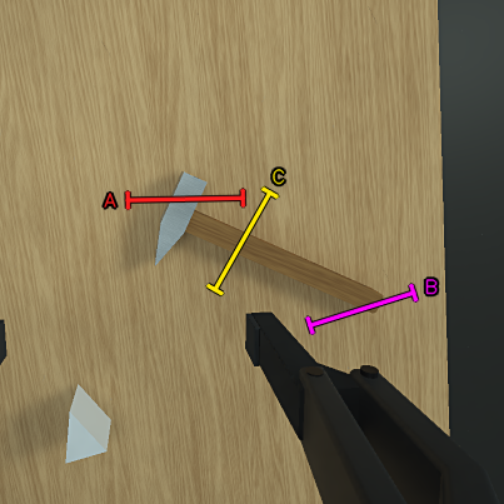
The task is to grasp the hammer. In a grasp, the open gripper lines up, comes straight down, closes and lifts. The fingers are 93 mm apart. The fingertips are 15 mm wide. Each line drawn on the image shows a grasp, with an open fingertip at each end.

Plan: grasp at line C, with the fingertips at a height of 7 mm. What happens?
It's held firmly, and lifts cleanly.
